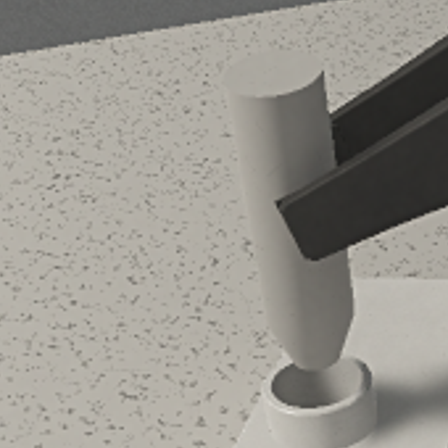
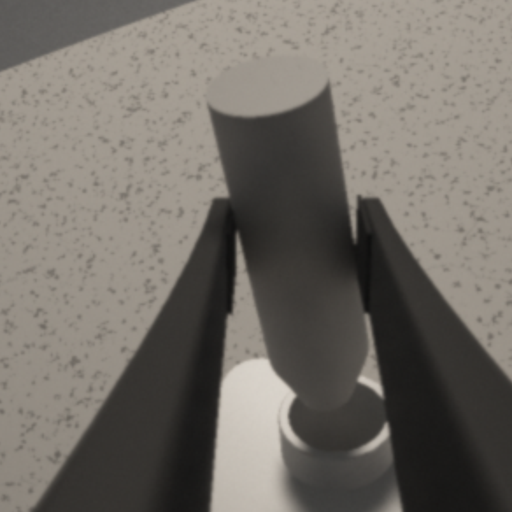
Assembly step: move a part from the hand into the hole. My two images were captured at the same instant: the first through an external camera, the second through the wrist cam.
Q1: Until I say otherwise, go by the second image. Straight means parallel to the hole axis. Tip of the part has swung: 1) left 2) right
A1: 2
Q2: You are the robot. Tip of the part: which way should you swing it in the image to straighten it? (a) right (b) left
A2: b
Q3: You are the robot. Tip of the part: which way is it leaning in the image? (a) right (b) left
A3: a
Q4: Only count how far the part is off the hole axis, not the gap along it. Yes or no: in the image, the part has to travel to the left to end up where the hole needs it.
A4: No
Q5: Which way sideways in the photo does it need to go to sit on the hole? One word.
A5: right
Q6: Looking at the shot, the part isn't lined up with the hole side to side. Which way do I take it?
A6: Right
